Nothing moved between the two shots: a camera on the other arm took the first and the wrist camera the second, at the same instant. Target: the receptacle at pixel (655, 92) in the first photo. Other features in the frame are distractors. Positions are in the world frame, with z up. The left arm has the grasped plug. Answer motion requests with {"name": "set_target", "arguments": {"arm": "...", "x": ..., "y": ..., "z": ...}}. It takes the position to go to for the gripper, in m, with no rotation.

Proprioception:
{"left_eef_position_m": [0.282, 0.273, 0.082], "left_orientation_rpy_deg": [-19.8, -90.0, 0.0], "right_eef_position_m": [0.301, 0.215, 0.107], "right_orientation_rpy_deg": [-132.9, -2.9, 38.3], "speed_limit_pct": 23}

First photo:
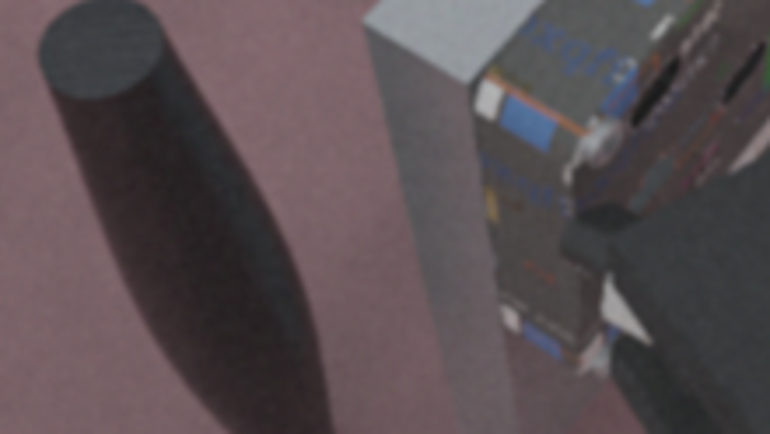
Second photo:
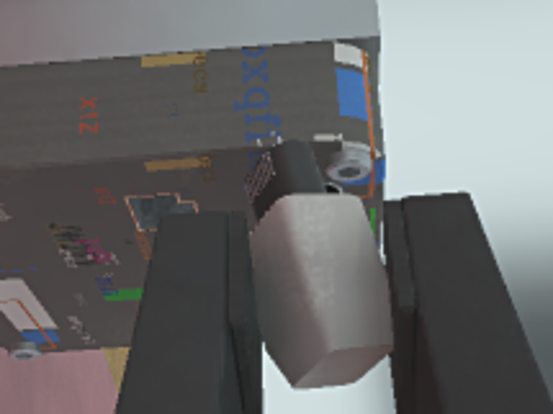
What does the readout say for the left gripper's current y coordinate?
0.273
